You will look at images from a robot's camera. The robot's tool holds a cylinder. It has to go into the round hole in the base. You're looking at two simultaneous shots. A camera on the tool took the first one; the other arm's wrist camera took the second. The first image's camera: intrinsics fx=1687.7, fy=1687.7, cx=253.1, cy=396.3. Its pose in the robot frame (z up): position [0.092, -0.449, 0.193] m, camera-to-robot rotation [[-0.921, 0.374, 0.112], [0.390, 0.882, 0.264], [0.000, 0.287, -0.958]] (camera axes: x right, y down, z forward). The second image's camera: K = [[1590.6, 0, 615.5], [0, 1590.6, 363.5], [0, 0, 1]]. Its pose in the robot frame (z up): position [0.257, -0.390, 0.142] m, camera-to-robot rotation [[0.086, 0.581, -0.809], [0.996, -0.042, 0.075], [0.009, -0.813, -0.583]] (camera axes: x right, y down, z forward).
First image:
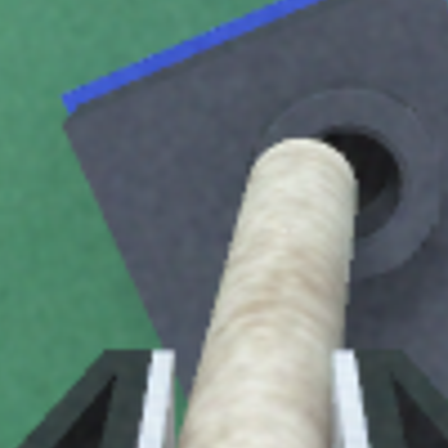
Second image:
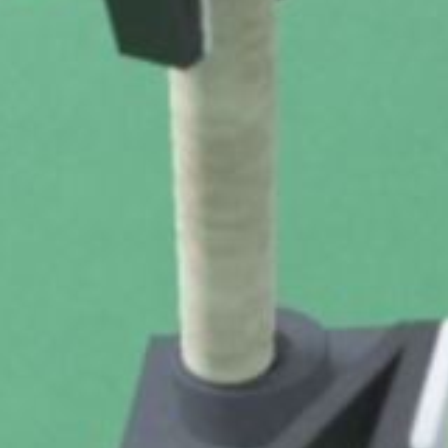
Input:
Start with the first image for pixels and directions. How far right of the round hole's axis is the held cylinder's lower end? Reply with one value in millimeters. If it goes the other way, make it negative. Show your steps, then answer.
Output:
Tip at (303, 186), round hole at (347, 188)
Gap along the axis ≈ 0.9 mm
Pushed straight in, it lands at (302, 184)
Its miss has a component of 44.8 px left
Scale that way ≈ 10.27 px/mm
Offset = 44.8 / 10.27 = 4.4 mm
Final answer: -4.4
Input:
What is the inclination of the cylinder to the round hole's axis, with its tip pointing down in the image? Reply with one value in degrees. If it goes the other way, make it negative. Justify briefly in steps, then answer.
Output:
Tip at (303, 186)
50 mm back along its center line: (259, 429)
If it were straight, that would be at (323, 308)
The difference has a component of 124.2 px down in the image
At about 13.85 px/mm, that's 124.2 / 13.85 = 9.0 mm
Its rear end leans asin(9.0 / 50) = 10° that way, so its tip points up in the image
Final answer: -10
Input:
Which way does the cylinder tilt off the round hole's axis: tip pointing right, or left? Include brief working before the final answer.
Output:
Tip at (303, 186)
50 mm back along its center line: (259, 429)
If it were straight, that would be at (323, 308)
The difference has a component of 63.6 px left
At about 14.39 px/mm, that's 63.6 / 14.39 = 4.4 mm
Its rear end leans asin(4.4 / 50) = 5° that way, so its tip points right
Final answer: Right
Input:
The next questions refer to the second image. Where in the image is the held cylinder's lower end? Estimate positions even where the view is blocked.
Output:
(228, 359)
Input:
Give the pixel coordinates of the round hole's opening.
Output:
(249, 346)
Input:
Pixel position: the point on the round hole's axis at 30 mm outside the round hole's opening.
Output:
(216, 125)
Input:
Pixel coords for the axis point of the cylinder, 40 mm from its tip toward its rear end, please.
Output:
(223, 80)
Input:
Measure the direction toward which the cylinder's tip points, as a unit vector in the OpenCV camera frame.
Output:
[-0.15, 0.71, 0.68]
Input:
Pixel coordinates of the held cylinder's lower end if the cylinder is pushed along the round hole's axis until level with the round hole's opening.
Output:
(229, 365)
